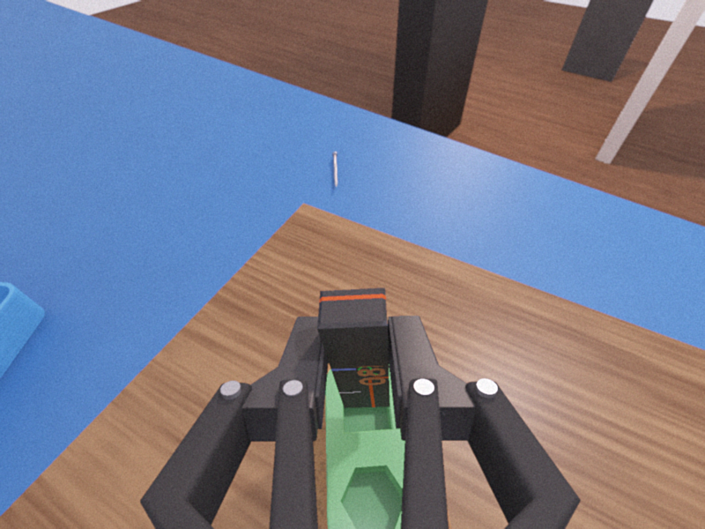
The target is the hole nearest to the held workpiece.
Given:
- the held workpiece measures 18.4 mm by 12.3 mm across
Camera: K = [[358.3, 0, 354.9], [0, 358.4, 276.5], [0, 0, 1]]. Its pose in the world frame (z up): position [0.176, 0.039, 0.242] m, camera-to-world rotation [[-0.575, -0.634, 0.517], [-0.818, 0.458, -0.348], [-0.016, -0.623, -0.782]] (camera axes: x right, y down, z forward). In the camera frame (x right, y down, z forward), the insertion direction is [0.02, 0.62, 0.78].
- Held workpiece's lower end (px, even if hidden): (366, 393)
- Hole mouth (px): (366, 413)
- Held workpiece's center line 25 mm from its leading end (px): (362, 367)
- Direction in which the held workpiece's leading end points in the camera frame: [0.09, 0.61, 0.78]
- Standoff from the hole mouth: 22.1 mm
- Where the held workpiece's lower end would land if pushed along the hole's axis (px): (366, 410)
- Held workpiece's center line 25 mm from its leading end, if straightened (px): (367, 367)
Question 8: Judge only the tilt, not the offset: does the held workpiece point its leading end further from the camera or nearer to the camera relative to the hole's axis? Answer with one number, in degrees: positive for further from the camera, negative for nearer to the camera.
1
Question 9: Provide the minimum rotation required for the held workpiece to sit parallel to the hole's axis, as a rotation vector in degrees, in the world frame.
[4, -2, 0]
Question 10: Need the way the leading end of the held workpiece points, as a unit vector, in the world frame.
[-0.03, -0.06, -1.00]
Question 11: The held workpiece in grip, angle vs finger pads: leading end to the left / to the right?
Right
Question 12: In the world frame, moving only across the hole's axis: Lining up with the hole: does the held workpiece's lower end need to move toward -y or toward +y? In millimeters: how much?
0.5 mm +y
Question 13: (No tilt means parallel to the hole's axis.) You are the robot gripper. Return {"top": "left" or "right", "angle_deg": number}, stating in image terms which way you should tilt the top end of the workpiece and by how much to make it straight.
{"top": "right", "angle_deg": 4}
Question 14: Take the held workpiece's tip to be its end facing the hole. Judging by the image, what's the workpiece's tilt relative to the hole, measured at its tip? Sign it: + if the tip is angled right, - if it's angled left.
4°
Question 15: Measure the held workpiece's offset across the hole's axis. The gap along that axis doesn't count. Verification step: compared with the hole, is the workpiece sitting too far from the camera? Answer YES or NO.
YES
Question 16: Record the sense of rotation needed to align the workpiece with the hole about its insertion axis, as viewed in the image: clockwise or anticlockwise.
anticlockwise
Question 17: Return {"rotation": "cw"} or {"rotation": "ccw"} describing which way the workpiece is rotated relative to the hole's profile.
{"rotation": "cw"}
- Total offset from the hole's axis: 1.0 mm
